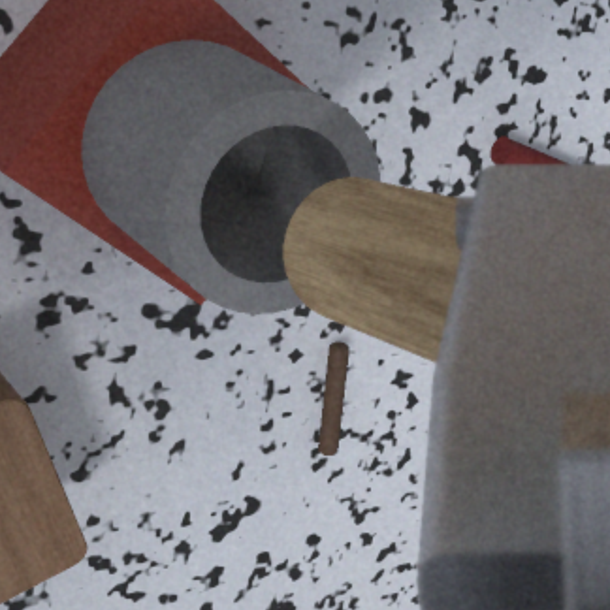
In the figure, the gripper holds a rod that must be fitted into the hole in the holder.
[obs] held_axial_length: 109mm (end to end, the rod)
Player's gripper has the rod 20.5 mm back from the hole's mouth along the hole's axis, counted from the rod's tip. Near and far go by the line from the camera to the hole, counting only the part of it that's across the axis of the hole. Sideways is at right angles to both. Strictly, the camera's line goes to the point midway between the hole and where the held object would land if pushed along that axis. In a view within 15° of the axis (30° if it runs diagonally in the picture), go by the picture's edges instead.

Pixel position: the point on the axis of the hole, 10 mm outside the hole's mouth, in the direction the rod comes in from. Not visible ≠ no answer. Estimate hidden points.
[306, 223]
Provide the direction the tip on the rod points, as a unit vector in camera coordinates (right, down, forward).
[-0.63, -0.20, 0.75]
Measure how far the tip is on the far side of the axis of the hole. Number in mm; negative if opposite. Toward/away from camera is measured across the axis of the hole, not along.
3
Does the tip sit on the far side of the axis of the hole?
Yes
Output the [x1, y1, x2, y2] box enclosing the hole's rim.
[200, 125, 351, 282]
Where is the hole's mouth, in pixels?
[279, 205]
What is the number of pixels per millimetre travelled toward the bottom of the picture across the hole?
5.5
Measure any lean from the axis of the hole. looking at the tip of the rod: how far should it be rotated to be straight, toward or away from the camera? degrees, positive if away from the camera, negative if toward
-11°
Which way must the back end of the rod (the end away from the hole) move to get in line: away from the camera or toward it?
Away from the camera
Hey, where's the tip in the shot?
[352, 249]
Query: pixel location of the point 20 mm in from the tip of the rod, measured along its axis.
[408, 267]
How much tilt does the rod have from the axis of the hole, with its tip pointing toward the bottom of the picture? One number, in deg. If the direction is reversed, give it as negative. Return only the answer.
8
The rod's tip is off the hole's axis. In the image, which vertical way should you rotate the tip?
Up
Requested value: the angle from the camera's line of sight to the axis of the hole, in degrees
34
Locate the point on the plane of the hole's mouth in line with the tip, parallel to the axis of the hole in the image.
[294, 211]
